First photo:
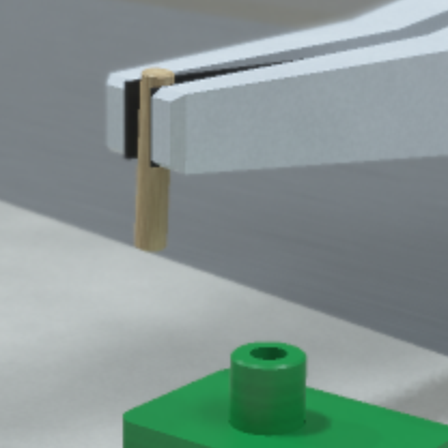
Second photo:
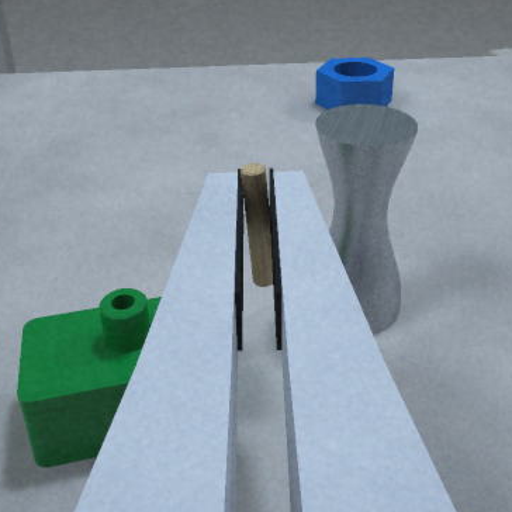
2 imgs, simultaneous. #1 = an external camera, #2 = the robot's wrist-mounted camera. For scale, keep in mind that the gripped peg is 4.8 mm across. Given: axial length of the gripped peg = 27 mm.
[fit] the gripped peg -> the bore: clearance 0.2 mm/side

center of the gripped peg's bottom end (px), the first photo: x=150, y=247
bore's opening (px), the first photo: x=268, y=353
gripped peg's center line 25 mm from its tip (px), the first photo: x=157, y=85
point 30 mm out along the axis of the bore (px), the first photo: x=273, y=139
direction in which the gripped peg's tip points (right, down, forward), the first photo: [-0.08, 0.95, 0.30]
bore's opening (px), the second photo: x=122, y=302
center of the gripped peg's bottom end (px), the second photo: x=264, y=281
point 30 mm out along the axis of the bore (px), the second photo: x=105, y=183
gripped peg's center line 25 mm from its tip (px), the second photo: x=253, y=177
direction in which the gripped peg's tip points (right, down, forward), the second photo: [0.08, 0.87, 0.48]
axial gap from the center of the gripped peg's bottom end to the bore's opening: 7.3 mm
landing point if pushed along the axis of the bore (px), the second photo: x=264, y=307
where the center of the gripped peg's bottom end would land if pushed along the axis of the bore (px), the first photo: x=150, y=293

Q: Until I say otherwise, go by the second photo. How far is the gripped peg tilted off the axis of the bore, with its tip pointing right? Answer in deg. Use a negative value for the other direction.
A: 4

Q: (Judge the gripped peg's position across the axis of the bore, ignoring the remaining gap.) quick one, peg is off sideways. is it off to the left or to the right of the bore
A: to the right

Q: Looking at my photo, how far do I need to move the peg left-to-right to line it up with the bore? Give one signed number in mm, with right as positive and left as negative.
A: -30.5 mm

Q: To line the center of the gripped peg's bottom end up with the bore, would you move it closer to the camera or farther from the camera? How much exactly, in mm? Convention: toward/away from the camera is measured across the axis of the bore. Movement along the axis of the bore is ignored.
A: farther, 6.9 mm

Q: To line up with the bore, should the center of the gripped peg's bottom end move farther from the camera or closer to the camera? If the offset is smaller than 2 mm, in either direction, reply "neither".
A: farther
